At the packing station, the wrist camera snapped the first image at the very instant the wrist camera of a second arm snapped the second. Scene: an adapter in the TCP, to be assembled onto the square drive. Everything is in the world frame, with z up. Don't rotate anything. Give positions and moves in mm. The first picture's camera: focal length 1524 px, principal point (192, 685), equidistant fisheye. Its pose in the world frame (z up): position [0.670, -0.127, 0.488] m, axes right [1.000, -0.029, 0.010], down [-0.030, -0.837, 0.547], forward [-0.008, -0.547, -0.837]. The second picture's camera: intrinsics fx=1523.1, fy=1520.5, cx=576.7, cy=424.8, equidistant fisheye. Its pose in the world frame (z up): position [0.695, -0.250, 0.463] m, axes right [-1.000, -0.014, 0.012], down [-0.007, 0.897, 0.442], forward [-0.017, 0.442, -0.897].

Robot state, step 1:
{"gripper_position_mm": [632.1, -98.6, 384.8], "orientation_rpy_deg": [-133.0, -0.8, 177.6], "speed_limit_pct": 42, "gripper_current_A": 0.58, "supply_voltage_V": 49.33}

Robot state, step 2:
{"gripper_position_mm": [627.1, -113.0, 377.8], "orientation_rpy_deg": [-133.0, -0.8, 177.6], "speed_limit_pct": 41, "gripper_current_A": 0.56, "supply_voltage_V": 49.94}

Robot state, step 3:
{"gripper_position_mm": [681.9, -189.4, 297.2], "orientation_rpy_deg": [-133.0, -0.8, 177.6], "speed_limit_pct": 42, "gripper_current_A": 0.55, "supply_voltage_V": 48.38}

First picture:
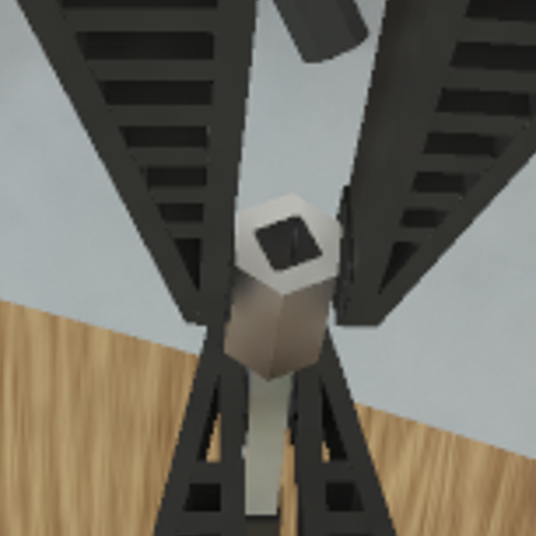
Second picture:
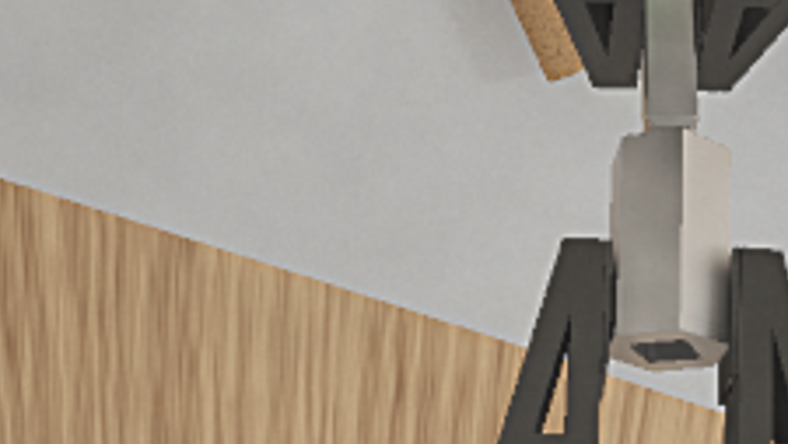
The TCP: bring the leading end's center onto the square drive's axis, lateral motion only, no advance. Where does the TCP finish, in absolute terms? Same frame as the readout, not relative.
[681.9, -189.4, 297.2]
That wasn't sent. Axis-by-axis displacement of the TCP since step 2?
[54.8, -76.4, -80.6]
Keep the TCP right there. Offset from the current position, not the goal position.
[0.0, 0.0, 0.0]
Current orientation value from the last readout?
[-133.0, -0.8, 177.6]
